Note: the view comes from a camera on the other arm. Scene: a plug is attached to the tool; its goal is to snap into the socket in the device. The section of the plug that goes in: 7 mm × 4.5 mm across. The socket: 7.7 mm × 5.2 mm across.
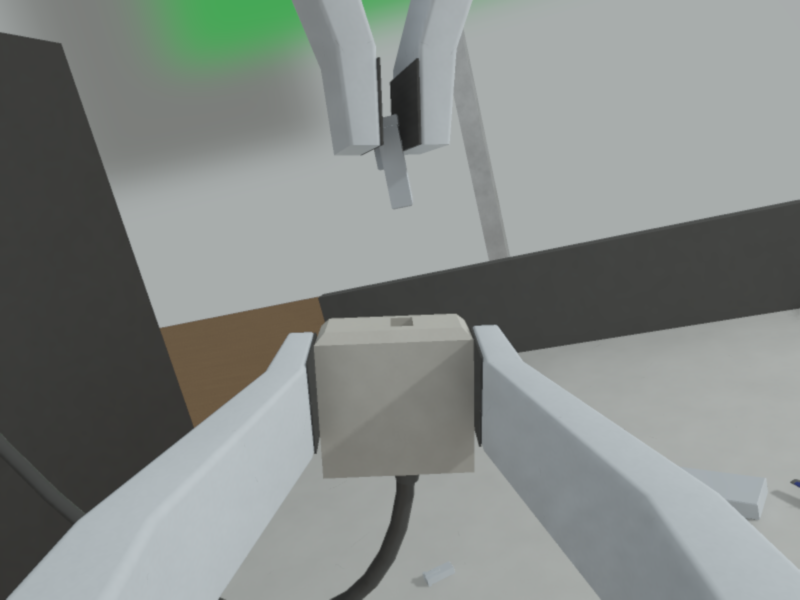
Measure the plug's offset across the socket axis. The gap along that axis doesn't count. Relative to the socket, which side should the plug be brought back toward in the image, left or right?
Left
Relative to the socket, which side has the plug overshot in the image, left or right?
Right
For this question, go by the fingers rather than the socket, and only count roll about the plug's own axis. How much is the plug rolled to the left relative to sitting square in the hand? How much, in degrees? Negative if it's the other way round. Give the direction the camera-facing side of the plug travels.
18
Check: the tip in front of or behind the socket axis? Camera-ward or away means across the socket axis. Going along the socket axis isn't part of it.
in front
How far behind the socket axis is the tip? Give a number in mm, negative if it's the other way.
-3
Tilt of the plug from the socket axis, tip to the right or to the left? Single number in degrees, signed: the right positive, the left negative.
9
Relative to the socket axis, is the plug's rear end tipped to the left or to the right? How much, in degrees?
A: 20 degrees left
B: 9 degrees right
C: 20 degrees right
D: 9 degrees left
D
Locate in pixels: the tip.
(403, 206)
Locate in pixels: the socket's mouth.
(401, 321)
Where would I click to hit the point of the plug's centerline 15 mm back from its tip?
(389, 136)
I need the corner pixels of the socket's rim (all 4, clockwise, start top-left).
(390, 318), (412, 317), (413, 325), (390, 326)
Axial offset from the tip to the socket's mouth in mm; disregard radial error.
27 mm
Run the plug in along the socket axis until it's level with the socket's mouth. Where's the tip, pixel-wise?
(407, 325)
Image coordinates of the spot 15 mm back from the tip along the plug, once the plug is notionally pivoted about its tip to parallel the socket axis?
(400, 135)
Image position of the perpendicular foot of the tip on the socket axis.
(397, 205)
